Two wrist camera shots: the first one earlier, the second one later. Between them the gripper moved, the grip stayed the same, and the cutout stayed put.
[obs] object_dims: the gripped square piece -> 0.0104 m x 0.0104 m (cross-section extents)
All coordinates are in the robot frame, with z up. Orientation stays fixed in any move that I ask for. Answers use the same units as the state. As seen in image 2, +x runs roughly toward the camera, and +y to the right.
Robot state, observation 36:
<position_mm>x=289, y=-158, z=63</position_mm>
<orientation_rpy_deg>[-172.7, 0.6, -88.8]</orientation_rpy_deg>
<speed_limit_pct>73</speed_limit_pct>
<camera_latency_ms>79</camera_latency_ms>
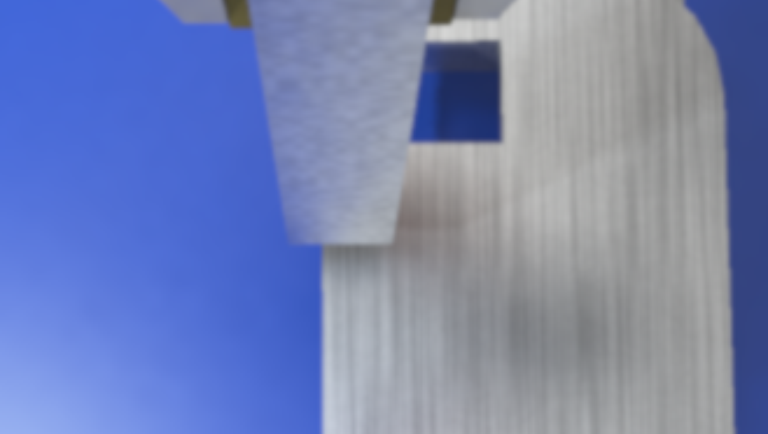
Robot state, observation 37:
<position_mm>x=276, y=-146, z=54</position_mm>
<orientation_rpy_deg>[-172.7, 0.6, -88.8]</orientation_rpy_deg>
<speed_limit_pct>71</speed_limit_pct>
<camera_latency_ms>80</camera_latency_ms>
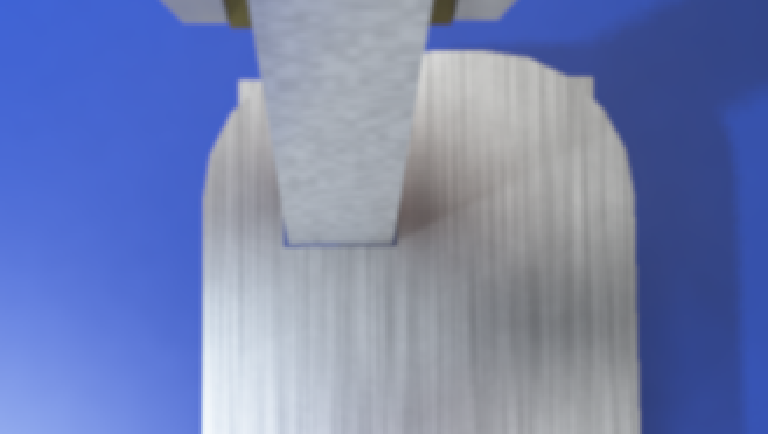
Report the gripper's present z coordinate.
54
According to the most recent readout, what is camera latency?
80 ms
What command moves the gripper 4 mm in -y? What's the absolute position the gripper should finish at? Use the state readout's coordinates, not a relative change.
x=276, y=-150, z=54
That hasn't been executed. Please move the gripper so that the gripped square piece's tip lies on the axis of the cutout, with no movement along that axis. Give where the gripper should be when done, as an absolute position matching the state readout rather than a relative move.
x=276, y=-146, z=54
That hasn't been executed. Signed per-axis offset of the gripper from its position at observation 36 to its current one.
x=-13, y=12, z=-9
